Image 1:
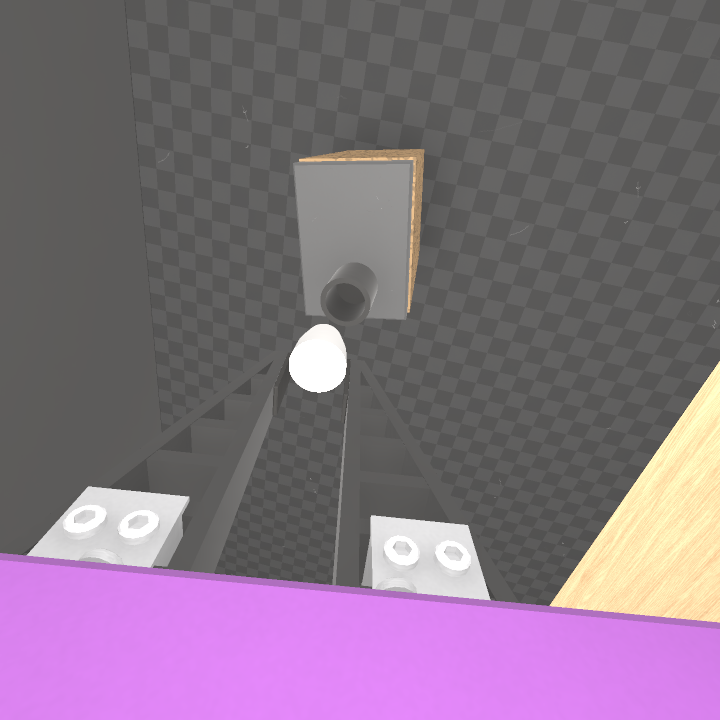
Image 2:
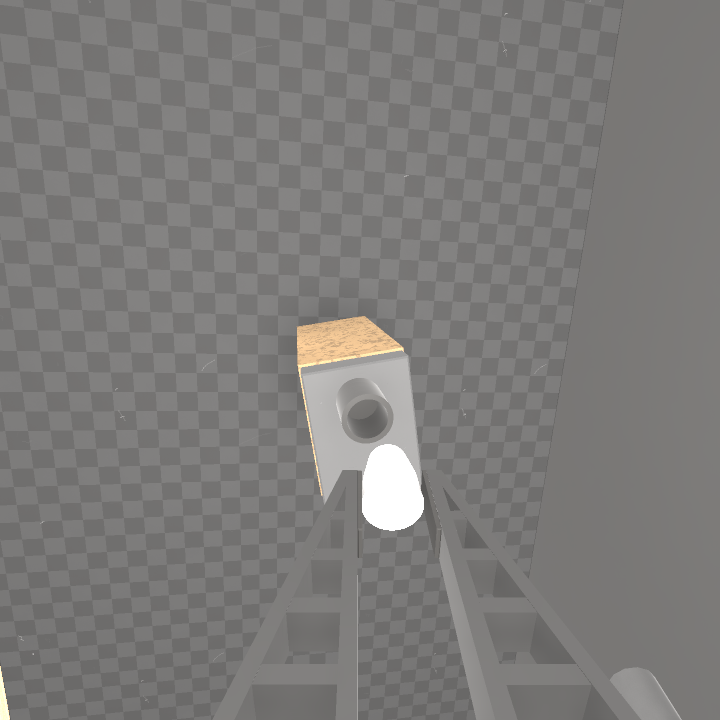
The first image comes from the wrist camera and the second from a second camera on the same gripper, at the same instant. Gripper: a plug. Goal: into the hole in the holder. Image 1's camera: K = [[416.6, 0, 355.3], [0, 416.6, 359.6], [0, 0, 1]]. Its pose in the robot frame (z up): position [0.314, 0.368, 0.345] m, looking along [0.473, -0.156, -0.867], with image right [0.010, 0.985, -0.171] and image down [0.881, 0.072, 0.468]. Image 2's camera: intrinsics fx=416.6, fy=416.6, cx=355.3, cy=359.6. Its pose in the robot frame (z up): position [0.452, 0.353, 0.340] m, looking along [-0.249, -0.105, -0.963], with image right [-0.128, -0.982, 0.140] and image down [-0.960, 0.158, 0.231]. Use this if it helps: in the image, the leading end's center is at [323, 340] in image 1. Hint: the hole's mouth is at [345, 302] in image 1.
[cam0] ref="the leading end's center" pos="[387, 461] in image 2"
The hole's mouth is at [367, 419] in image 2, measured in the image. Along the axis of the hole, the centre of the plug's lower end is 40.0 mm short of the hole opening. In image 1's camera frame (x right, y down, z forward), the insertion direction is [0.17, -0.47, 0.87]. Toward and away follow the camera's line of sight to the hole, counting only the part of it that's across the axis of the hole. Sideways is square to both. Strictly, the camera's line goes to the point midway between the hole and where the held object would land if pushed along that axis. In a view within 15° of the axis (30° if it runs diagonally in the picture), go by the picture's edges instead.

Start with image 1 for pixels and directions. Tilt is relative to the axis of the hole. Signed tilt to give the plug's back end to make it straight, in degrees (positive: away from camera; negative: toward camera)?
+8.5°

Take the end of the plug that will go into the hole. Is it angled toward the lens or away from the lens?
Away from the lens

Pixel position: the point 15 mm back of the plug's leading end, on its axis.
[320, 356]

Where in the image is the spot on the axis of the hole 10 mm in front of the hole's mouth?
[340, 310]

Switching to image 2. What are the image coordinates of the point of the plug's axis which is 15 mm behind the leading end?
[390, 487]

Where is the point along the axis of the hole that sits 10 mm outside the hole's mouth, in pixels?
[371, 427]

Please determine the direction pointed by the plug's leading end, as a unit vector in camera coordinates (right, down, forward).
[0.00, -0.33, 0.94]

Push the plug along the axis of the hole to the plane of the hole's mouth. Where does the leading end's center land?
[368, 418]

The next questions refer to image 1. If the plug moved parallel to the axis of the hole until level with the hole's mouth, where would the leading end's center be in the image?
[344, 302]
